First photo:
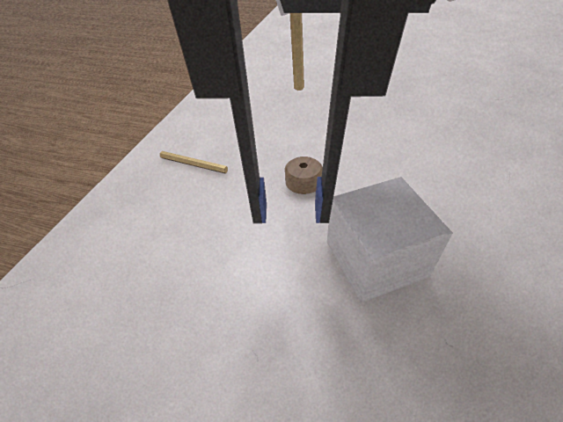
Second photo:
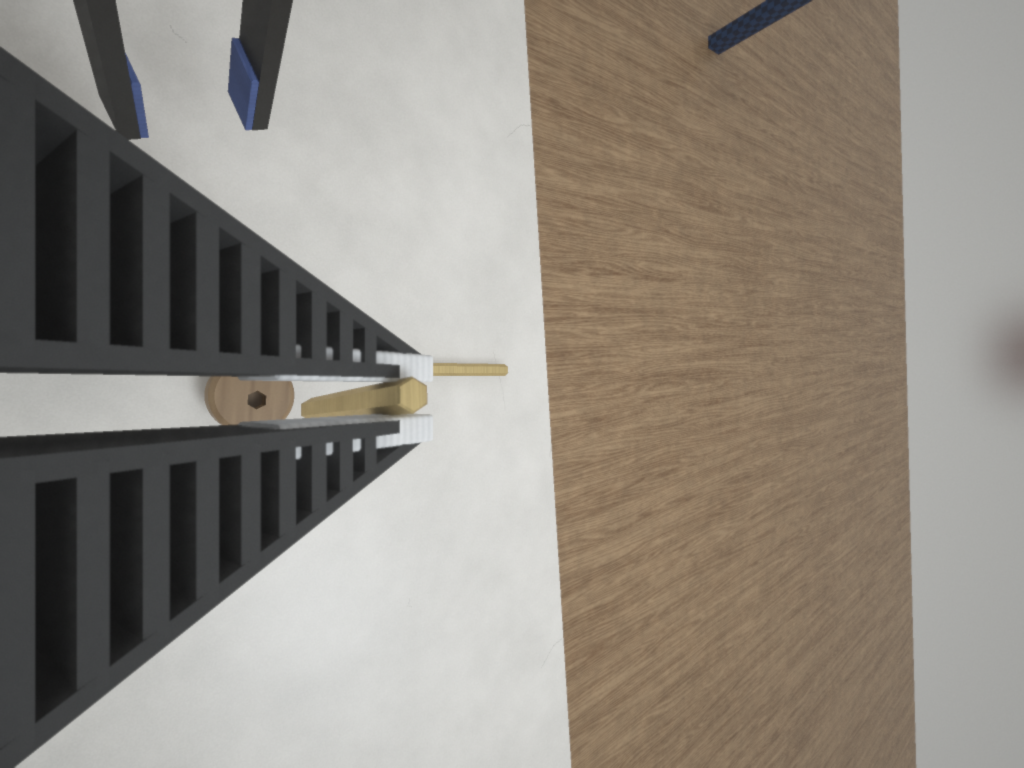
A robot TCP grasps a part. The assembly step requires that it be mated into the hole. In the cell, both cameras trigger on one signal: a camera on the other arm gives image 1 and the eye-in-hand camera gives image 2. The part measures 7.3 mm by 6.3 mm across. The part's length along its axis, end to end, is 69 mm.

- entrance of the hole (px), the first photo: [303, 165]
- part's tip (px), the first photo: [299, 88]
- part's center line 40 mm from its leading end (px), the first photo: [296, 27]
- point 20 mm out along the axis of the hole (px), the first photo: [303, 145]
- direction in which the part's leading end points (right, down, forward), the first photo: [0.08, 0.63, 0.77]
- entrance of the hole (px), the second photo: [257, 399]
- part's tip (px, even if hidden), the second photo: [311, 409]
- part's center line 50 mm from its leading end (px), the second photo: [374, 400]
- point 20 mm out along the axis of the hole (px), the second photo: [266, 401]
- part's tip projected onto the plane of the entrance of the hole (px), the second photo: [267, 403]
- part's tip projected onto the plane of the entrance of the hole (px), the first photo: [299, 163]

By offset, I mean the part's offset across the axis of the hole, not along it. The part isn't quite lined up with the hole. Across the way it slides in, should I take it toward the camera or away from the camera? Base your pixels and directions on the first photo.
toward

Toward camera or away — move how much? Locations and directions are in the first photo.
3 mm toward the camera.

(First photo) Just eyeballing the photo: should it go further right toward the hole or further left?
It should go further right.

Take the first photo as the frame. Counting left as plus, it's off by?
3 mm

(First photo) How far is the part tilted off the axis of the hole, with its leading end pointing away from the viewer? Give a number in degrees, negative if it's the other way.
+4

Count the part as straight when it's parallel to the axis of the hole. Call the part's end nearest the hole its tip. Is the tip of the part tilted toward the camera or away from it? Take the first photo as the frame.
away

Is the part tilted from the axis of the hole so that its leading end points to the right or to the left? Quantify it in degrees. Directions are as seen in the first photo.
right, 2°

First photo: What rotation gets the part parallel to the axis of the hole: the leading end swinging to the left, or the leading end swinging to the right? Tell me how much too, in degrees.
left, 2°
